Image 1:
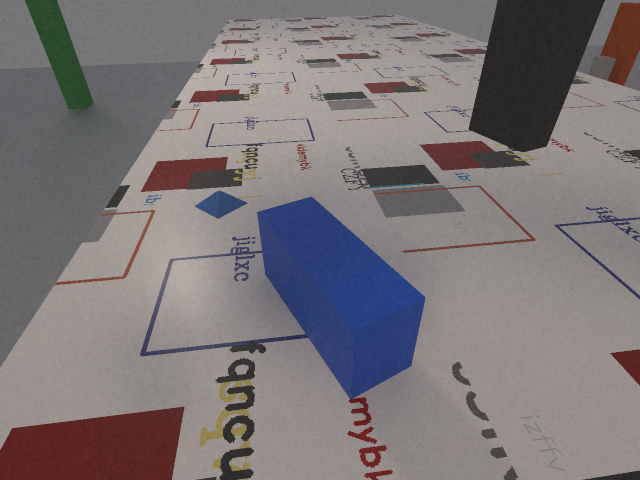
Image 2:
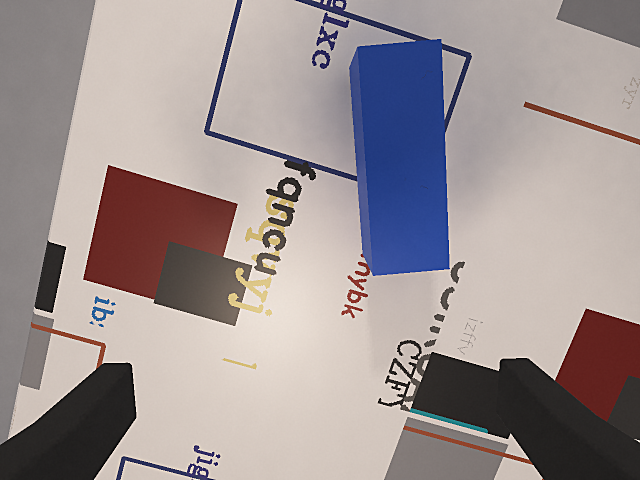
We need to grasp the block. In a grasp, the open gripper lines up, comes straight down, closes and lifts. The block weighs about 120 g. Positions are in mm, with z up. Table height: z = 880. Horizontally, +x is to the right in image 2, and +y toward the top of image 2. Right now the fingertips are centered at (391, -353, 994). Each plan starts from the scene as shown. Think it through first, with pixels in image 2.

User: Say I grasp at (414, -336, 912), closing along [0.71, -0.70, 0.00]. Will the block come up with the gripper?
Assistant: Open fingertips: (285, 183) and (443, 338)
Their height above the table: 32 mm
Way in: clear.
The fingers overlap it by 11 mm from their tips.
They meet a corner or a slope.
That's too steep for friction to hold.
Answer: No.

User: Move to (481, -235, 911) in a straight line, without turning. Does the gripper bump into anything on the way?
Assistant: Path of the gripper's tip: (316, 389) to (529, 27)
Height above the table: 114 mm to 31 mm
After 144 mm, a finger hits the block at (376, 89).
Answer: Yes

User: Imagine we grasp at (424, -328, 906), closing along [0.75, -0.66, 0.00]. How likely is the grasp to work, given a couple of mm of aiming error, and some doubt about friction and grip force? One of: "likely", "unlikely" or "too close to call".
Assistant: Open fingertips: (302, 169) and (466, 312)
Their height above the table: 26 mm
Way in: clear.
The fingers overlap it by 18 mm from their tips.
They meet a corner or a slope.
That's too steep for friction to hold.
Answer: unlikely

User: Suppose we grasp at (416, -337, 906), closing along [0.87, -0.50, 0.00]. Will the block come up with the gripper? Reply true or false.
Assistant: Open fingertips: (271, 206) and (459, 313)
Their height above the table: 26 mm
Way in: clear.
The fingers overlap it by 18 mm from their tips.
They meet a corner or a slope.
That's too steep for friction to hold.
Answer: false
